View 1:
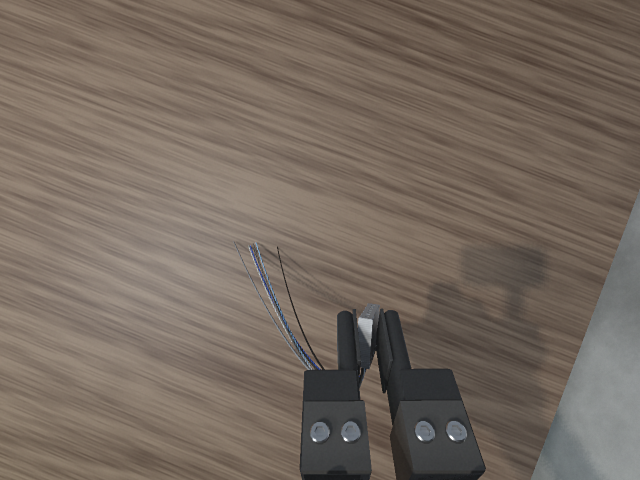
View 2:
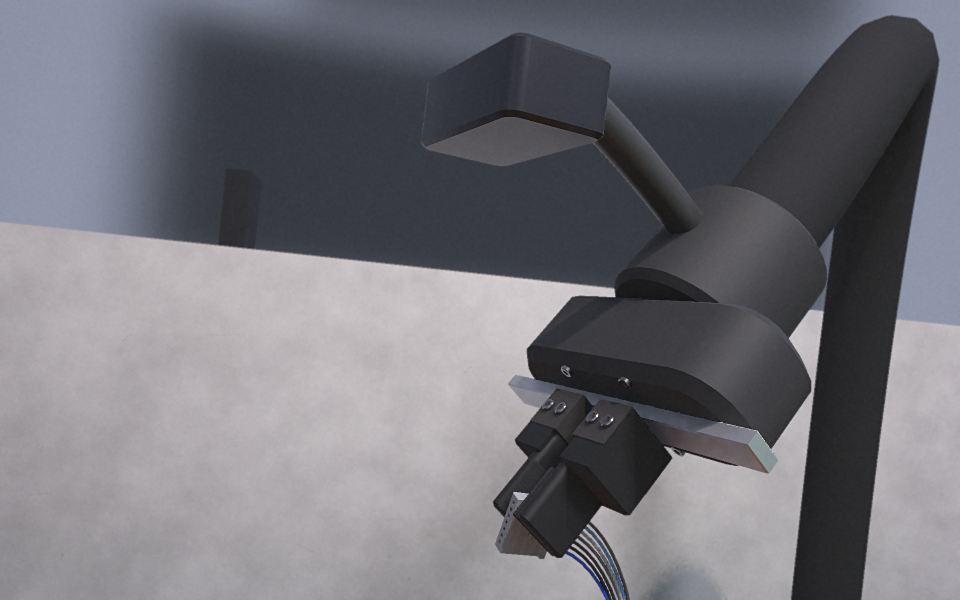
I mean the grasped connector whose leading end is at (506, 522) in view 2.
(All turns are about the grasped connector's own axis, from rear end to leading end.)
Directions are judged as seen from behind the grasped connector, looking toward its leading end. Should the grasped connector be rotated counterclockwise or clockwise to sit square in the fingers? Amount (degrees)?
17 deg clockwise

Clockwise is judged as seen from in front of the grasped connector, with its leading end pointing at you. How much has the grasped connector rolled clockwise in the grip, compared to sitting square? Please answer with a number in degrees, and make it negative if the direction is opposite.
17

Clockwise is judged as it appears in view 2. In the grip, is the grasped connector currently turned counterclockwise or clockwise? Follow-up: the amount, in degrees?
17 deg clockwise

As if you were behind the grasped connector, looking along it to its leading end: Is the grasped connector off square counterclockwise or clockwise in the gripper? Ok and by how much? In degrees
17 deg counterclockwise
